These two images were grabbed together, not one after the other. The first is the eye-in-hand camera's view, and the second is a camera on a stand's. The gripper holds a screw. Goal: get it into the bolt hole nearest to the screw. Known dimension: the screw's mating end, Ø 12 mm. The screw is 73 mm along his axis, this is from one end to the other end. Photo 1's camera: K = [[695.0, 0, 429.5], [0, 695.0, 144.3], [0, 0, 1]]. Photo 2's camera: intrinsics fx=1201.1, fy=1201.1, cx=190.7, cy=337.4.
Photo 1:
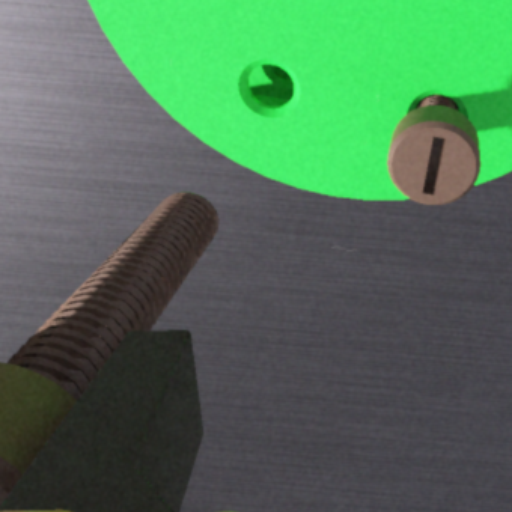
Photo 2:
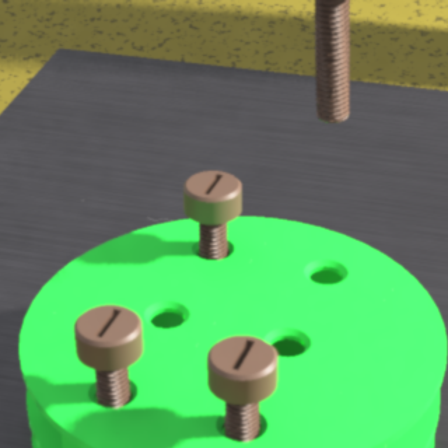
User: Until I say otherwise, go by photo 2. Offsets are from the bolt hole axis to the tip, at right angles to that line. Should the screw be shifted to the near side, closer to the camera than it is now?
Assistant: Yes
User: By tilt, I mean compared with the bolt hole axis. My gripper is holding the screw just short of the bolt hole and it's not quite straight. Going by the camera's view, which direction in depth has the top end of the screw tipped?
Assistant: Toward the camera
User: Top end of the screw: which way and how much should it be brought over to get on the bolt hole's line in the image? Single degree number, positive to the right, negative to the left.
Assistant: 3.0°
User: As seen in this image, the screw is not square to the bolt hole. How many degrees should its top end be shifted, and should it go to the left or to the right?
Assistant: 3.0 degrees, to the right
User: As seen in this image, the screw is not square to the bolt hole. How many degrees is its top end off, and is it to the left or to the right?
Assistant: 3.0 degrees, to the left
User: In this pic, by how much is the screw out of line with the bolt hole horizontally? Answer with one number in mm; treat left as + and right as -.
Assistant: +0.9 mm
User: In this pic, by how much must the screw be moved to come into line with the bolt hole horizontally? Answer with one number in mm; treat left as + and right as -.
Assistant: -0.9 mm
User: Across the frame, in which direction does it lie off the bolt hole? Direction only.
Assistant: left
